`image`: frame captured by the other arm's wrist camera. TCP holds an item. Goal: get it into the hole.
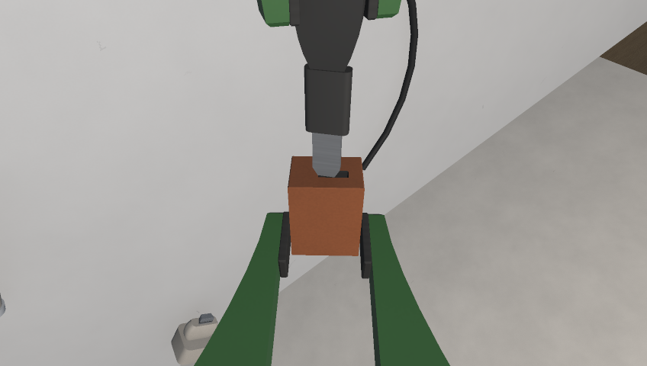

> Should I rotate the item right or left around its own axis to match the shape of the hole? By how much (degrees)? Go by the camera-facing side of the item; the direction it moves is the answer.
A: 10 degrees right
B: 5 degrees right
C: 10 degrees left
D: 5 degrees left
A
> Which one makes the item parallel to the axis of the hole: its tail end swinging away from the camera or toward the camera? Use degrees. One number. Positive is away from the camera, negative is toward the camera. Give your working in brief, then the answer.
If it were straight, the item would be seen about 52° from end-on
It's seen about 52° from end-on
Its tail end leans 52 - 52 = 0°
Final answer: 0
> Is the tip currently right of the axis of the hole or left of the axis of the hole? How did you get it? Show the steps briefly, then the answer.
Tip at (326, 174), hole at (333, 174)
Gap along the axis ≈ 0.9 mm
Pushed straight in, it lands at (326, 177)
Its miss has a component of 6.9 px left
Scale that way ≈ 3.27 px/mm
Offset = 6.9 / 3.27 = 2.1 mm
Final answer: Left
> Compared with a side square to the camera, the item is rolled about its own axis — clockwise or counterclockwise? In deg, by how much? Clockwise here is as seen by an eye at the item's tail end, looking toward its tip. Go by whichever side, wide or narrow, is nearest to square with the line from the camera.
Clockwise, 10 degrees
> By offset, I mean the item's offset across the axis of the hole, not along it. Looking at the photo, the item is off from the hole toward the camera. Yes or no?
Yes
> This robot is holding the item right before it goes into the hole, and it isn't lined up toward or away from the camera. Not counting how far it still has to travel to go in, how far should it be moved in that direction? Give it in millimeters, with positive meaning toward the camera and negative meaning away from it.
-1.6 mm
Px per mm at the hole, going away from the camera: 2.0
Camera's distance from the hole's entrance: 12.1 cm
